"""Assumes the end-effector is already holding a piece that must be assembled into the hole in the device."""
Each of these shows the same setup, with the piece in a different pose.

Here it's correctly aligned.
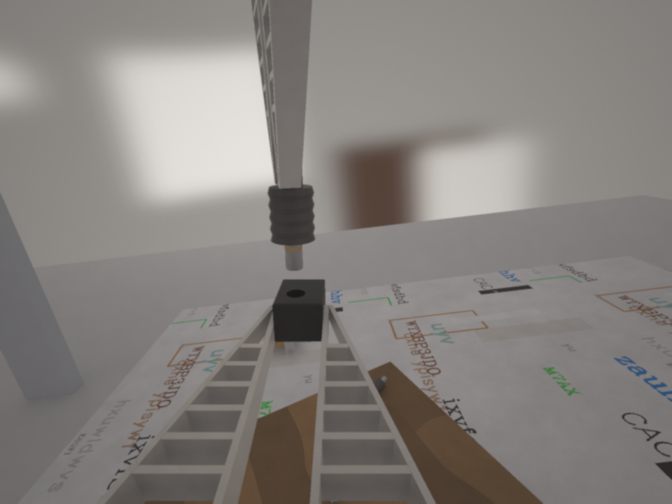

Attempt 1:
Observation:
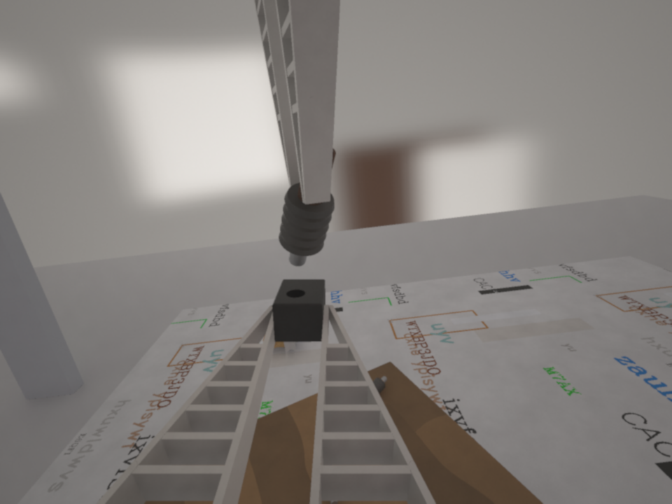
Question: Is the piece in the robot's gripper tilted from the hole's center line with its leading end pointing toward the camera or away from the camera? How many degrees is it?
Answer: 29.3° away
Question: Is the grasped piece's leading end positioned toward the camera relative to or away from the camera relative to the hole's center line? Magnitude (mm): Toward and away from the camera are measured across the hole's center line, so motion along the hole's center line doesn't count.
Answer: 1.3 mm away
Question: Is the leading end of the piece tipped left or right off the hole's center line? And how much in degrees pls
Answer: 9.7° left
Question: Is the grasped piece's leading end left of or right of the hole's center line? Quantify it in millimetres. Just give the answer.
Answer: 1.1 mm right
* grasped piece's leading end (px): [297, 260]
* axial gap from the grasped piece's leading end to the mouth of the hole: 13.4 mm

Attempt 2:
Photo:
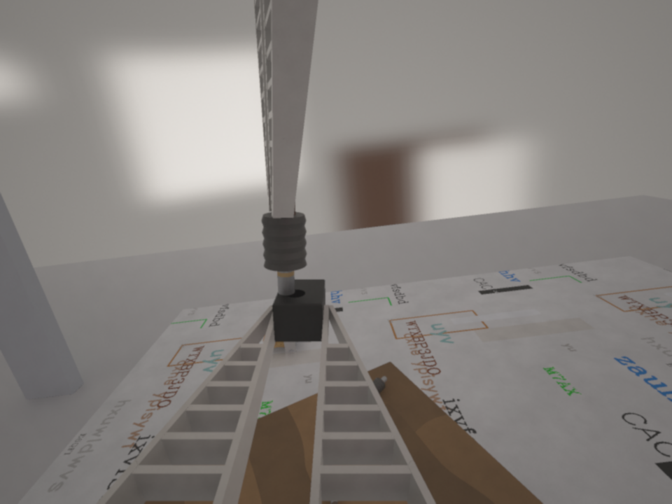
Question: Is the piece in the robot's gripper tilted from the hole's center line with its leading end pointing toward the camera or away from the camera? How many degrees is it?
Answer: 1.9° toward
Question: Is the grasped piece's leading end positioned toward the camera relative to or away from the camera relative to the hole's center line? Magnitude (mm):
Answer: 1.1 mm away
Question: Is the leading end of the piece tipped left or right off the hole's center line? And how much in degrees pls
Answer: 1.2° left
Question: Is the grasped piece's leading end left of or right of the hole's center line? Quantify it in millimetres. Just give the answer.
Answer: 3.6 mm left
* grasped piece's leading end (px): [286, 292]
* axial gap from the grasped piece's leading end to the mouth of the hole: 0.3 mm

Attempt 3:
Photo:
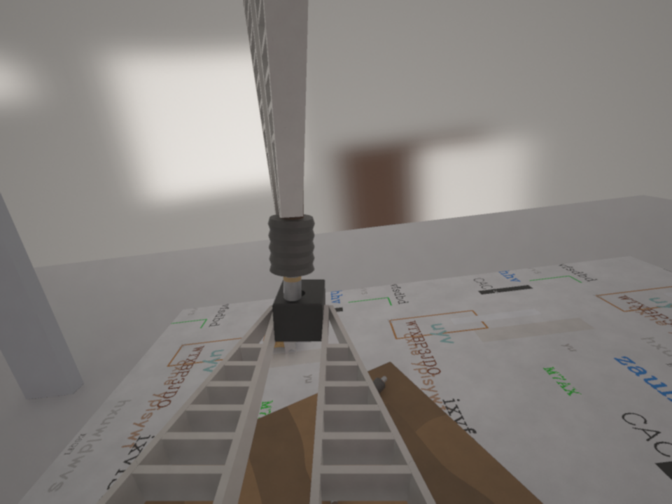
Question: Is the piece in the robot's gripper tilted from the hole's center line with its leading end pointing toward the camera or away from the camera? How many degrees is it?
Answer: 0.8° toward
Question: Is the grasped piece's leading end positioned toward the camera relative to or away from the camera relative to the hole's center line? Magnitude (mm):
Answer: 4.5 mm toward
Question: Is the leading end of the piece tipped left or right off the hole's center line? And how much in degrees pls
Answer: 1.9° left
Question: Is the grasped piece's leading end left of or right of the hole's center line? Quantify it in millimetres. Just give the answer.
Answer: 1.3 mm left
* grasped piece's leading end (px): [292, 297]
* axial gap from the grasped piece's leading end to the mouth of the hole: 0.5 mm

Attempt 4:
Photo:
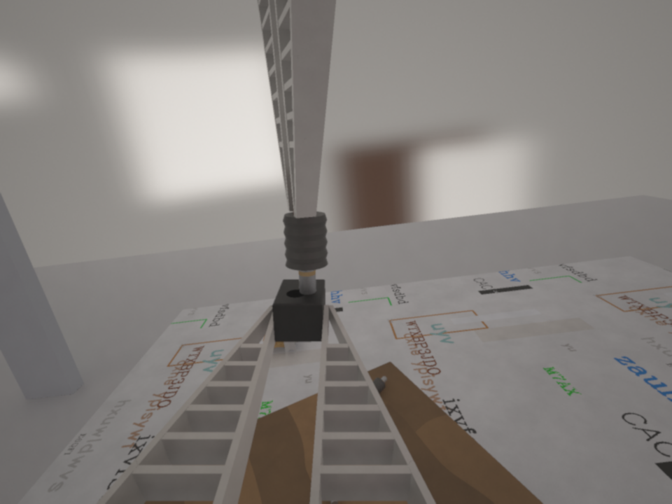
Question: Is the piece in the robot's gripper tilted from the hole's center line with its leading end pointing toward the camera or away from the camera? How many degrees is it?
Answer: 2.5° toward
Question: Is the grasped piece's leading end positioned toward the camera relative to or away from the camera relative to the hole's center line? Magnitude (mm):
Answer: 0.6 mm away
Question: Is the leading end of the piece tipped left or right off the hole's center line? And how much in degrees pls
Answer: 0.2° right
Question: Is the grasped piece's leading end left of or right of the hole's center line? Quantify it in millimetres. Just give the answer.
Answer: 4.8 mm right
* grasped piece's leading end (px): [307, 291]
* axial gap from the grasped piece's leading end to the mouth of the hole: 0.3 mm
